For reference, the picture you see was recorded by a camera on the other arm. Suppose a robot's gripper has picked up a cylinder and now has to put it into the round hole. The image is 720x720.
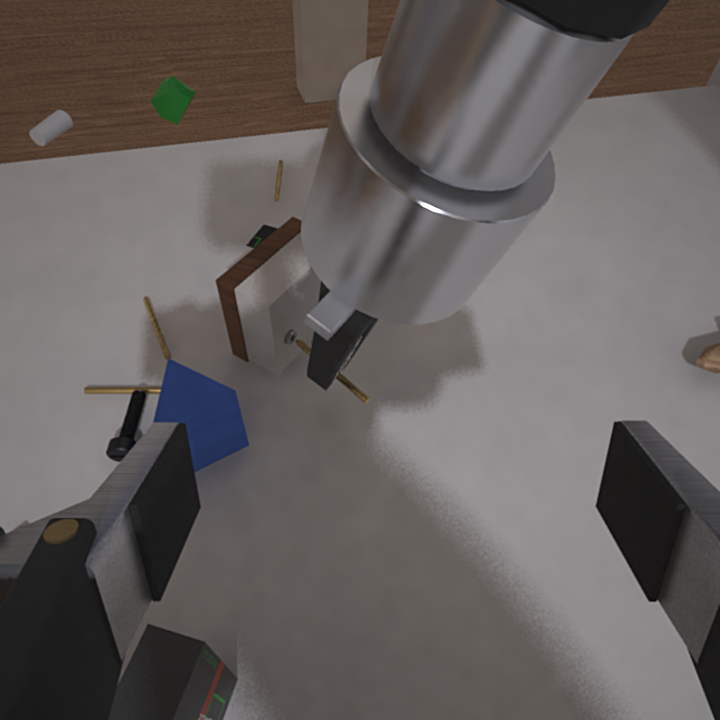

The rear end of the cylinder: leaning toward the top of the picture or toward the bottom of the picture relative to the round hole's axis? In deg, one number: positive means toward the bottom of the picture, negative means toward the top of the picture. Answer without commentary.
11
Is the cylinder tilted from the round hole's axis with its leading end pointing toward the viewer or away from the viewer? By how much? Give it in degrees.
Away, 7°
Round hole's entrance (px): [292, 338]
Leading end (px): [296, 340]
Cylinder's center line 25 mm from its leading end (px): [326, 365]
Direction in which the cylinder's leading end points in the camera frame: [-0.71, -0.57, 0.41]
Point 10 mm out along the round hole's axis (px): [306, 345]
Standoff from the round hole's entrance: 3.4 mm
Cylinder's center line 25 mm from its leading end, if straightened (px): [332, 359]
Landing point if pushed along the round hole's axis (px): [292, 338]
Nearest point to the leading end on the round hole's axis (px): [297, 340]
